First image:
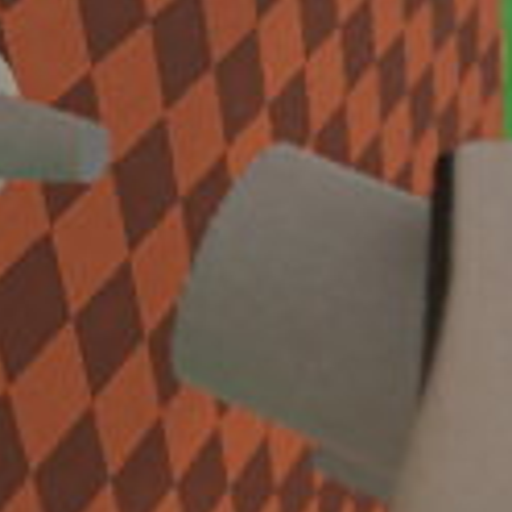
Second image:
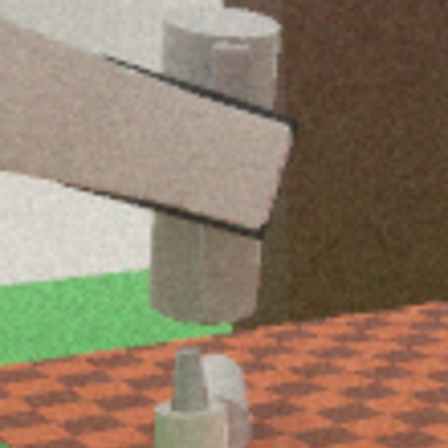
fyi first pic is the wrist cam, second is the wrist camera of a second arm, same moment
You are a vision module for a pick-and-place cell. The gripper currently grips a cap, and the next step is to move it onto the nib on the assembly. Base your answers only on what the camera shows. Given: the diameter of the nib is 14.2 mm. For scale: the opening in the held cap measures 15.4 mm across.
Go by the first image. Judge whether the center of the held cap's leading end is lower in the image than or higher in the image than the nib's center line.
Lower

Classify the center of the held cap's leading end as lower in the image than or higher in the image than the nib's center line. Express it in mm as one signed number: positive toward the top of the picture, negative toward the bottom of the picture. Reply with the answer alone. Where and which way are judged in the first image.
-5.9

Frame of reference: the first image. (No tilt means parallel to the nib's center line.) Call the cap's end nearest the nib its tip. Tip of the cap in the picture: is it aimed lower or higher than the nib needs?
higher

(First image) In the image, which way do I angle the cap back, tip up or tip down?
Tip down
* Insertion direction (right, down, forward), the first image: [-0.94, -0.17, 0.30]
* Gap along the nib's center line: 10.4 mm
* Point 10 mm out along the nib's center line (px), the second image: (186, 297)
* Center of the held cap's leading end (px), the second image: (202, 302)
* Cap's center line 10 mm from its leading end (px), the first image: (358, 315)
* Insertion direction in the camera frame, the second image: [-0.01, 0.98, 0.20]
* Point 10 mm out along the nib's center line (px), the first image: (217, 174)
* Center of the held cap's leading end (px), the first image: (234, 262)
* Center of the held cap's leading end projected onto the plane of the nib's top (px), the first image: (110, 238)
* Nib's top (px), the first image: (94, 153)
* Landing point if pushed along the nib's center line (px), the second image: (204, 358)
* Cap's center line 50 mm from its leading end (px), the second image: (221, 28)

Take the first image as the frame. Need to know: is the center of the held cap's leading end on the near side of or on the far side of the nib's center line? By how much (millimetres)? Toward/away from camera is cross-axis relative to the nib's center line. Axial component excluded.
Far side, 4.4 mm
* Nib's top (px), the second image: (188, 350)
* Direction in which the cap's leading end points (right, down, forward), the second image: [-0.15, 0.91, 0.40]

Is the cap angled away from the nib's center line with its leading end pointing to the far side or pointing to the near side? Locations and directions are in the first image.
Near side

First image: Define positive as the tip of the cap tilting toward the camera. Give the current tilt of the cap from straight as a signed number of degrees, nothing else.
9

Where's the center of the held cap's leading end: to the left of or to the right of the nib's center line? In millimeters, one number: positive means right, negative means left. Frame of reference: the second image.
2.8
